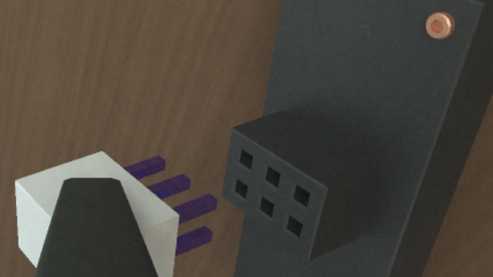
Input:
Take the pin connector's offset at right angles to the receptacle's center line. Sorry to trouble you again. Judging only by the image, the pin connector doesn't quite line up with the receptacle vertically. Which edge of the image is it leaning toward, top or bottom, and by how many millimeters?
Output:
Top, 5.6 mm

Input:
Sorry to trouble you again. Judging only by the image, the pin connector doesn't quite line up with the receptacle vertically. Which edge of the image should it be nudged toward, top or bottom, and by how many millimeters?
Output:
Bottom, 5.6 mm

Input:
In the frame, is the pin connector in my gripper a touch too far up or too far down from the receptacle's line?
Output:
up
